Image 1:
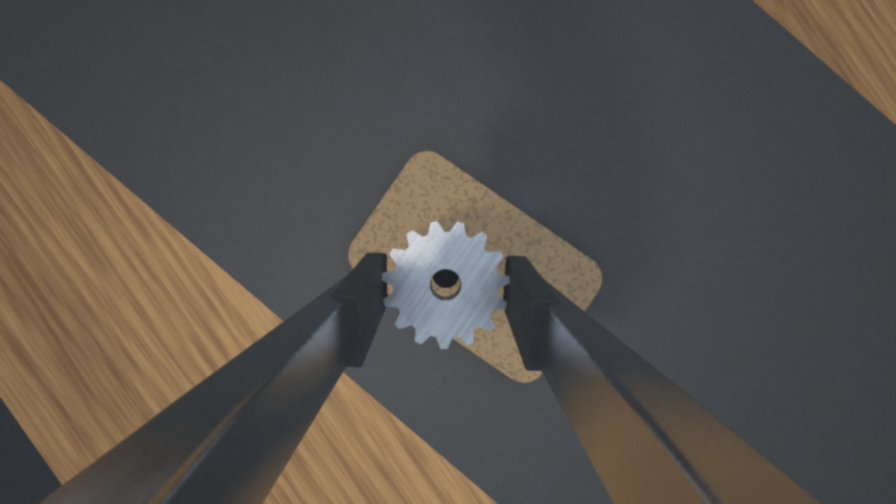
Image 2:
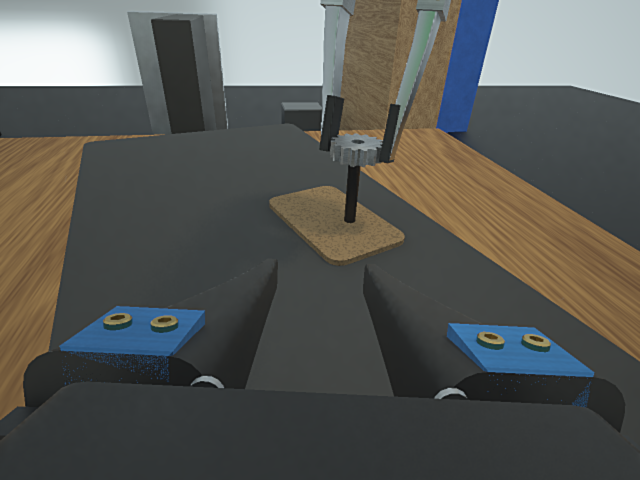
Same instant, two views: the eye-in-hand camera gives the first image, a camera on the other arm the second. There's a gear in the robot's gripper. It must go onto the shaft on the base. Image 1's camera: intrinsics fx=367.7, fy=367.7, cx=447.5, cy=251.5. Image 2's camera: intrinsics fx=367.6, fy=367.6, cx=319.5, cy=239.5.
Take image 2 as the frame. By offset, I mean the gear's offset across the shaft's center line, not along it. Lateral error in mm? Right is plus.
0.8 mm

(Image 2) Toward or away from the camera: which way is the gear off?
Away from the camera
